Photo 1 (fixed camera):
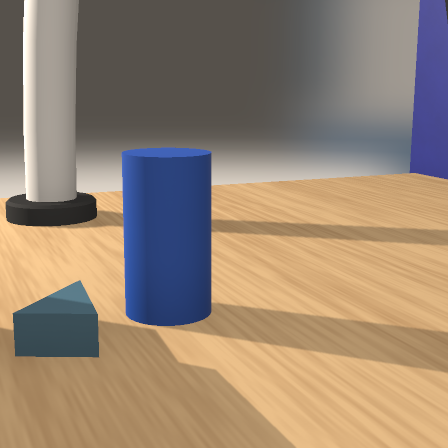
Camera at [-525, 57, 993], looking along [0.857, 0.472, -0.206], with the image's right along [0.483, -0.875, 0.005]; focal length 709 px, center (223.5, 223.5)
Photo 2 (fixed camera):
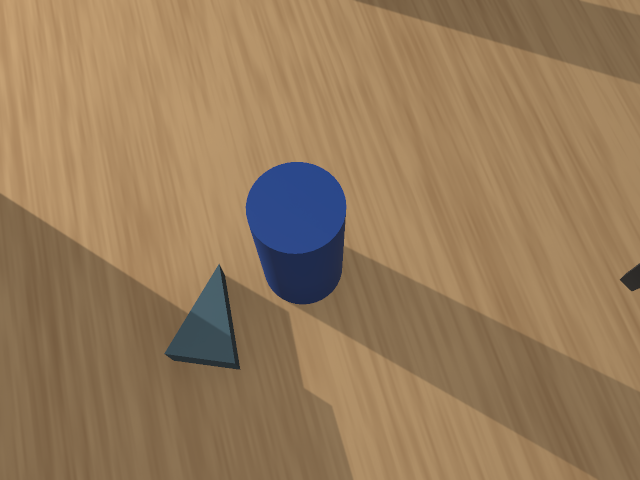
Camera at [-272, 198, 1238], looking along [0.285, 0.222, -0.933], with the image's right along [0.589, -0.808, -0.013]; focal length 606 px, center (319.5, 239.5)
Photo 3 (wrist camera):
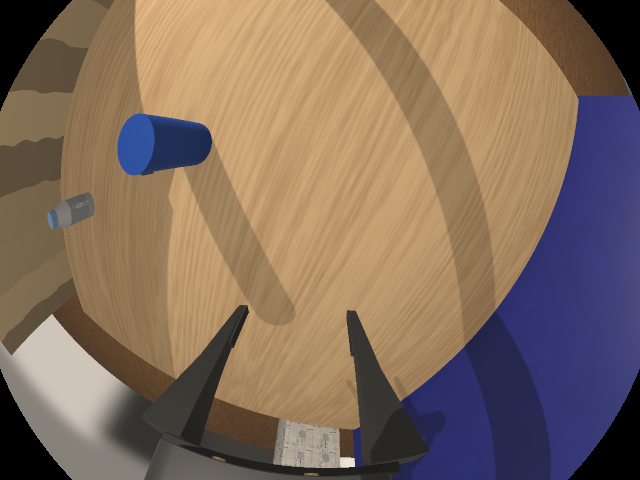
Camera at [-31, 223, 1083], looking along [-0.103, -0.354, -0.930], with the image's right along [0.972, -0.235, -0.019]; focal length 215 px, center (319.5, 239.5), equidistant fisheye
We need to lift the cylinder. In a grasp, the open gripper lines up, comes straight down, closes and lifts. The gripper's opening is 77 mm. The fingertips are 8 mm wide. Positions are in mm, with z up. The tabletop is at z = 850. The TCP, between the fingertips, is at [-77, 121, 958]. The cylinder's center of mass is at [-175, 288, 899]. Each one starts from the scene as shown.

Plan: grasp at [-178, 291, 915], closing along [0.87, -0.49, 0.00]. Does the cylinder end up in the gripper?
Yes.

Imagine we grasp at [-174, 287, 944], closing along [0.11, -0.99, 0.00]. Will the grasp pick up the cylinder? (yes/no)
yes

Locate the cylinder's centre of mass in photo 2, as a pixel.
[300, 240]

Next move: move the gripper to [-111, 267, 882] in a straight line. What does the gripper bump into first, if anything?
The cylinder

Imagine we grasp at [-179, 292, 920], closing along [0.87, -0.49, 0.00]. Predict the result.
It's held firmly, and lifts cleanly.

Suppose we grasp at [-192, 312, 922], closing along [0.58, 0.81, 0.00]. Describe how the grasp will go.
It slips out as the fingers close.

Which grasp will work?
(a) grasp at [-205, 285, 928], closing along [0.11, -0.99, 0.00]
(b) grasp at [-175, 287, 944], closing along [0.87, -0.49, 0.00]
(b)

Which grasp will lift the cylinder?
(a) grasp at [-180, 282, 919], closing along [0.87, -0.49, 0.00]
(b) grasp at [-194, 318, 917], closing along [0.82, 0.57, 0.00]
(a)

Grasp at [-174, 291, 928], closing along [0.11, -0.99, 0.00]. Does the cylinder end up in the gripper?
Yes
